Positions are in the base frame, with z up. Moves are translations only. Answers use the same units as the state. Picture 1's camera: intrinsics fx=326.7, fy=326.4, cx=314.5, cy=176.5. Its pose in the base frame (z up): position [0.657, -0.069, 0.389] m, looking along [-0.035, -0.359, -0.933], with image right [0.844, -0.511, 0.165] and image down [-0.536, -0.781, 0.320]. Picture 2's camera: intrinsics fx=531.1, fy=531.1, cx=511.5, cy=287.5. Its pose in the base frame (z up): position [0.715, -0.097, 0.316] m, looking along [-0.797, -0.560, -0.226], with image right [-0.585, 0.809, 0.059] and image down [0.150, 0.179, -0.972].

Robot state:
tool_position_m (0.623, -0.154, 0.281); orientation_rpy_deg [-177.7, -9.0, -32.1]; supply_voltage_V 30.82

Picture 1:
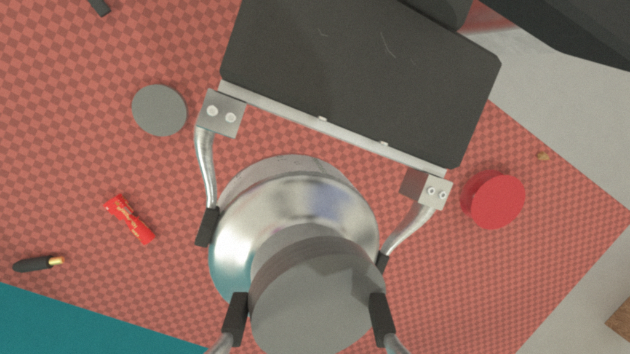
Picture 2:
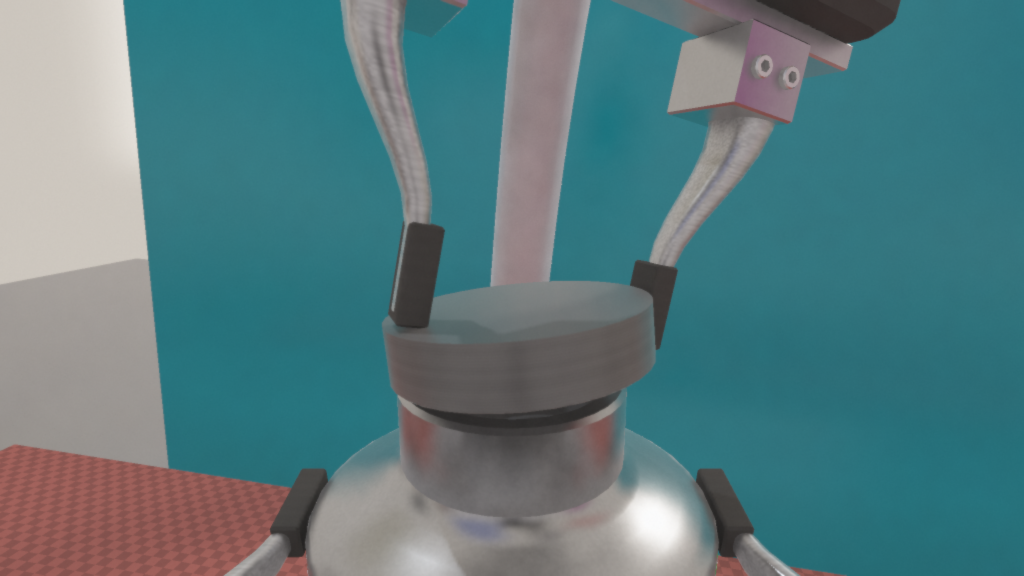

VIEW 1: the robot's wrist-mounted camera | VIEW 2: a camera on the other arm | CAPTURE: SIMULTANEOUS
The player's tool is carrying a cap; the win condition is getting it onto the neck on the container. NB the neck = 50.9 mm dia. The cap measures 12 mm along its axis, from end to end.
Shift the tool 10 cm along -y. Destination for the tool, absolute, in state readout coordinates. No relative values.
(0.623, -0.254, 0.281)

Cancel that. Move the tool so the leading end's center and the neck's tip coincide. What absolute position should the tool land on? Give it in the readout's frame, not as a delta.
(0.619, -0.159, 0.275)

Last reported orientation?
[-177.7, -9.0, -32.1]
